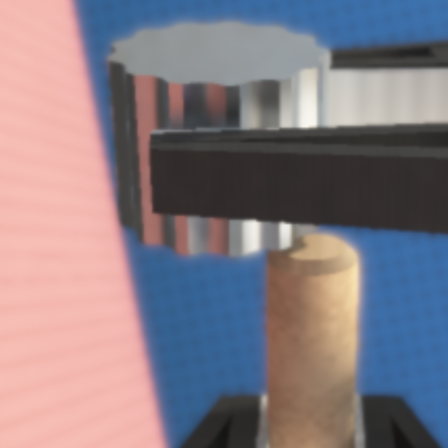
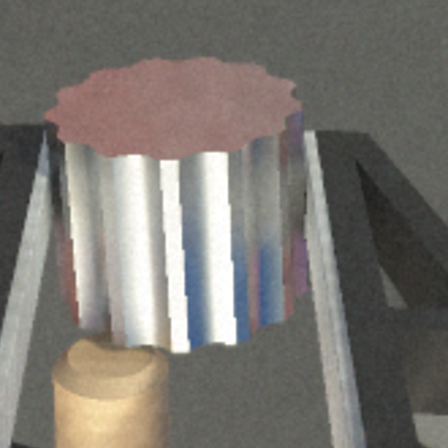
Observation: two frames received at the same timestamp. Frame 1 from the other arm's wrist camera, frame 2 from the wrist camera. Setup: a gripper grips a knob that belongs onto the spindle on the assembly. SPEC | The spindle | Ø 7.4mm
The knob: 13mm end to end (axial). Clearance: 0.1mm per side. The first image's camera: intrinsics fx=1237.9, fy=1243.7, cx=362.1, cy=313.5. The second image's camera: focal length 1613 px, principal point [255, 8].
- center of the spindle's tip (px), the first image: [312, 245]
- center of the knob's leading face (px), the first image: [223, 212]
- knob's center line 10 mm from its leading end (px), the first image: [220, 92]
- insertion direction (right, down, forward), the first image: [-0.02, 0.90, 0.43]
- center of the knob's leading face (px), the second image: [184, 284]
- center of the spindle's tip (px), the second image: [110, 355]
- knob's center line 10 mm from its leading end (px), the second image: [176, 150]
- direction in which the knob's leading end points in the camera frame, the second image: [0.04, 0.94, 0.34]
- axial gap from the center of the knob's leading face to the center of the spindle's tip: 1.2 mm
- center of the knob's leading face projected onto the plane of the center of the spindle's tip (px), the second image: [185, 300]
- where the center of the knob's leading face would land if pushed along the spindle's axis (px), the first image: [223, 225]
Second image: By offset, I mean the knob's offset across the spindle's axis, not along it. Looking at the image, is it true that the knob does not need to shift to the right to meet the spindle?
Yes
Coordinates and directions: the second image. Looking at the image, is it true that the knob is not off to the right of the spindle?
No
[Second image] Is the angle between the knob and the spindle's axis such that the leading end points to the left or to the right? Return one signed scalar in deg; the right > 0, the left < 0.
3
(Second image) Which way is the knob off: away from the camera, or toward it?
away
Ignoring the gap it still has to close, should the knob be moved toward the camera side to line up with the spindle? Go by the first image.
Yes
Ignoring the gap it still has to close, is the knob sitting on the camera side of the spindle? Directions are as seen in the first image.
No
